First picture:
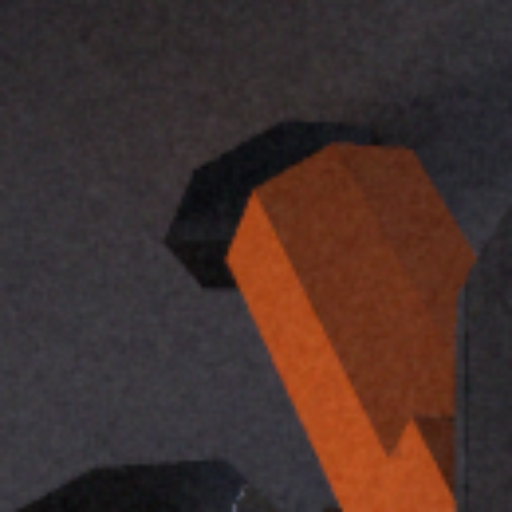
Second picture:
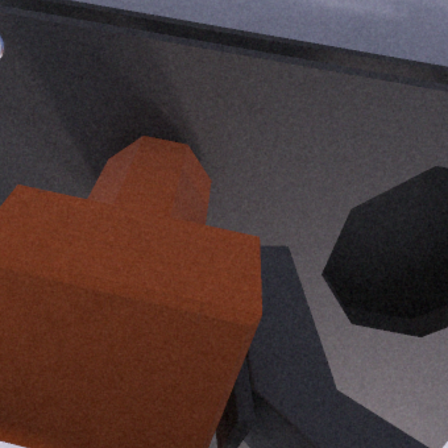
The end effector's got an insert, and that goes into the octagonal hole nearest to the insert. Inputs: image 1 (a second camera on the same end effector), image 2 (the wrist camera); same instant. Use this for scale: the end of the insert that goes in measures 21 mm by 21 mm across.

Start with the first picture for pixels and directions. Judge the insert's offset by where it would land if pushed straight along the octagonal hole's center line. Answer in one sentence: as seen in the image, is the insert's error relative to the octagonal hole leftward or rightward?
Its error is rightward.

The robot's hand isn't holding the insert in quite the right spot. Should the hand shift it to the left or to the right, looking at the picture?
It should shift it to the left.

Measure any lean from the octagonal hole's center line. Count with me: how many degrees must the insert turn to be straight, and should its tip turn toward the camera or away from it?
4 degrees, toward the camera.

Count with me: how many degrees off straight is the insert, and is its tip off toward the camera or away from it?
4 degrees, away from the camera.

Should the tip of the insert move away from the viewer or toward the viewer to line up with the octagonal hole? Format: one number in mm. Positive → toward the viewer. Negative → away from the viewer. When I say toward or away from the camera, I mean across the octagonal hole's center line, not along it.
3.9

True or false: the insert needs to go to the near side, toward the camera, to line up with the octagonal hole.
True
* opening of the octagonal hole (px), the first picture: (285, 209)
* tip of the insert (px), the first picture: (332, 223)
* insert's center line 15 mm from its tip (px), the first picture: (387, 327)
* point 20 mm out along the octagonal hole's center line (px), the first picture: (359, 363)
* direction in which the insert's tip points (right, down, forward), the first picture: [-0.40, -0.71, 0.59]
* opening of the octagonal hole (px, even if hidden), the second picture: (148, 207)
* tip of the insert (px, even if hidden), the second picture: (156, 187)
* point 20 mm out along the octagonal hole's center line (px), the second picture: (141, 254)
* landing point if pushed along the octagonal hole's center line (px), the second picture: (156, 185)
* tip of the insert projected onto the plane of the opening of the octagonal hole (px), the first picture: (329, 216)
